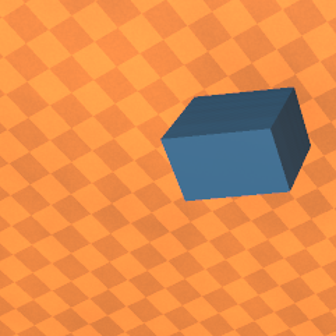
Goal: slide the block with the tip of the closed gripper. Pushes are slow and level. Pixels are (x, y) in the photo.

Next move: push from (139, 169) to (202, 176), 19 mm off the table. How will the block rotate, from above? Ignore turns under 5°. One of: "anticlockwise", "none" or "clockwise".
anticlockwise
